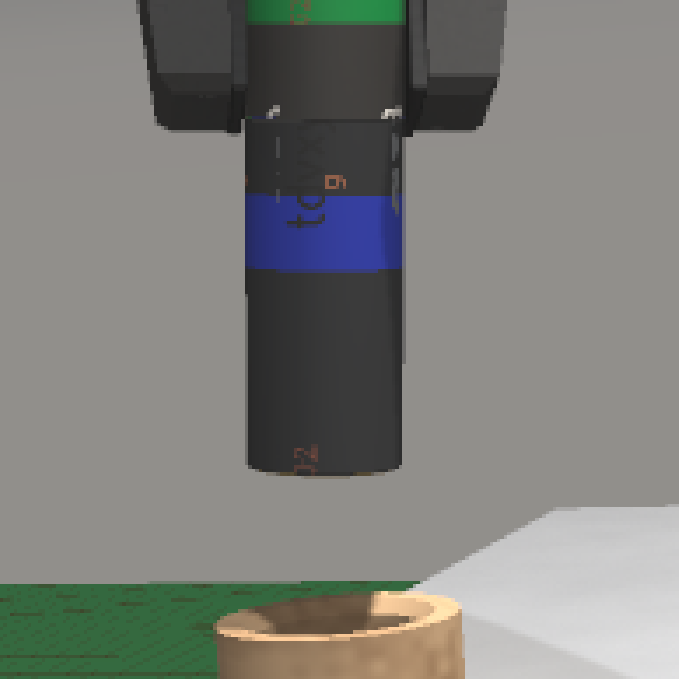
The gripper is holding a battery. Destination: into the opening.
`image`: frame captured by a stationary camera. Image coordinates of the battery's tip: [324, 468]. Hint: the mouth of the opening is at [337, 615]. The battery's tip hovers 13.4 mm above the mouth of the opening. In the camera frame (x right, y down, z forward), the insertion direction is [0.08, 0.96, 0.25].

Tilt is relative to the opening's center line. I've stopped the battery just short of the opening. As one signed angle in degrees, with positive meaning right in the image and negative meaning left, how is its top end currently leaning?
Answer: 4.7°
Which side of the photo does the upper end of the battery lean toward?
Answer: The right.
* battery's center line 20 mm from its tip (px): [324, 246]
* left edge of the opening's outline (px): [254, 622]
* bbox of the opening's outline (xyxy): [254, 599, 420, 632]
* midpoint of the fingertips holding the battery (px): [325, 112]
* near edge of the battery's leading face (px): [325, 478]
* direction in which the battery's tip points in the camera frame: [-0.01, 0.97, 0.24]
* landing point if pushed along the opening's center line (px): [336, 612]
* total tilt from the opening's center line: 4.7°
